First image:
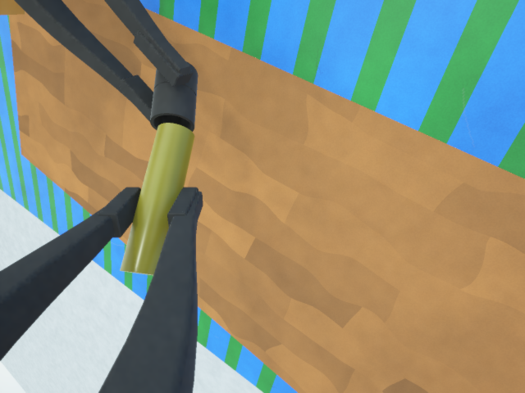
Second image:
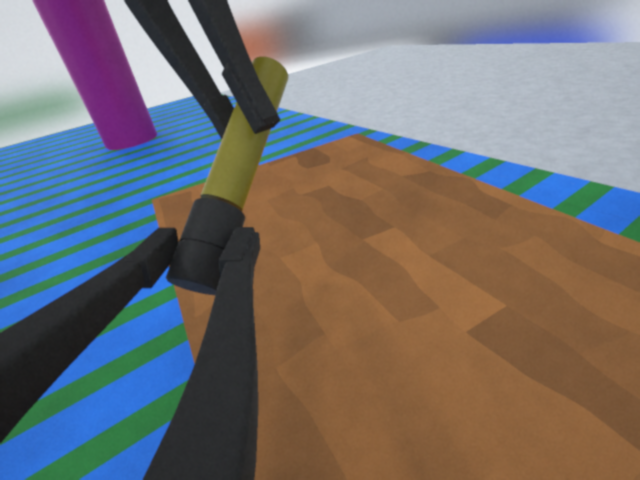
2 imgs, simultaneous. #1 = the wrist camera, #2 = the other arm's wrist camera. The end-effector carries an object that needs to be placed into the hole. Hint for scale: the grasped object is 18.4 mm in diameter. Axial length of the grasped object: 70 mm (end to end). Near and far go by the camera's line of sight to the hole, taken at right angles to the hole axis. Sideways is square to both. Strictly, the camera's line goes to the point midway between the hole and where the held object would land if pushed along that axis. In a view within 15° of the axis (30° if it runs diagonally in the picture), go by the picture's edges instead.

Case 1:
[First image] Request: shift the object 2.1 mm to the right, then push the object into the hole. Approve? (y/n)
No. That move goes the wrong way. Swing the object's tail end 7 degrees to the right, pivoting on its tip. Move the object 2.1 mm to the left. Then slide it straight in.
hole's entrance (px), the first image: (172, 125)
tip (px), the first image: (176, 133)
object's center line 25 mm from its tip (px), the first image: (165, 178)
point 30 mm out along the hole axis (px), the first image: (167, 180)
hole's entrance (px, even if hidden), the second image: (219, 211)
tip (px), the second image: (221, 203)
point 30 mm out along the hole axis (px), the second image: (239, 152)
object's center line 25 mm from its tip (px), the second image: (240, 153)
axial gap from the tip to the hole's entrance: 4.4 mm
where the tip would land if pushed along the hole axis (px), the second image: (218, 212)
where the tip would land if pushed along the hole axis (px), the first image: (177, 125)
